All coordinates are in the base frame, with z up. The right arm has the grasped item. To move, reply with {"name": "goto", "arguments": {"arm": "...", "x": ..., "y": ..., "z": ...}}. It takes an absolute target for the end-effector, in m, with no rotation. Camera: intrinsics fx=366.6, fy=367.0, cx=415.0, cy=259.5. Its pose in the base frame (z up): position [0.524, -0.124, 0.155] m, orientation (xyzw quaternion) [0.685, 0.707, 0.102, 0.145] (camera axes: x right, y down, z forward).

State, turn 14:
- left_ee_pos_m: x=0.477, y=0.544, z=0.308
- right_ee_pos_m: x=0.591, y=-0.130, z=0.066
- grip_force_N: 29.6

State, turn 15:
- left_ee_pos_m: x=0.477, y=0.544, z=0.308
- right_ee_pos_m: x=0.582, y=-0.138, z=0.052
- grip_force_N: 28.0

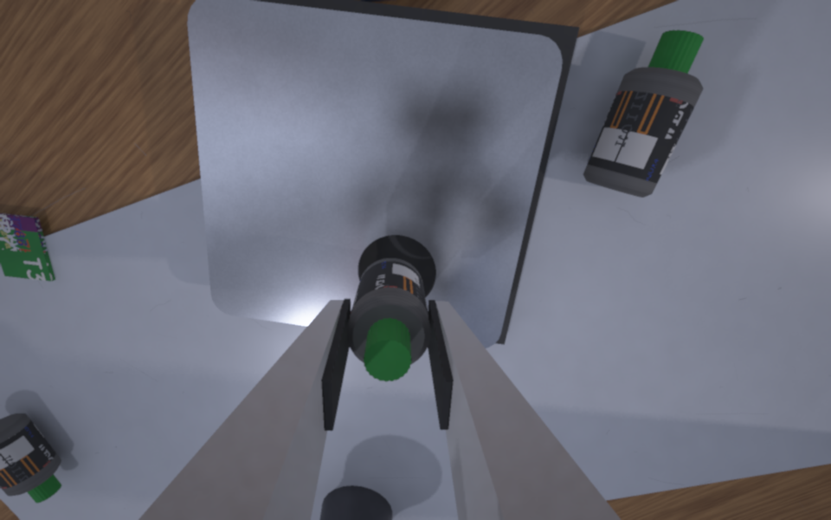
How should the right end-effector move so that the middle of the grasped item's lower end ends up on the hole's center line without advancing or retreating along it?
{"name": "goto", "arguments": {"arm": "right", "x": 0.577, "y": -0.136, "z": 0.052}}
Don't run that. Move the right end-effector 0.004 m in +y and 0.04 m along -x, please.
{"name": "goto", "arguments": {"arm": "right", "x": 0.542, "y": -0.134, "z": 0.052}}
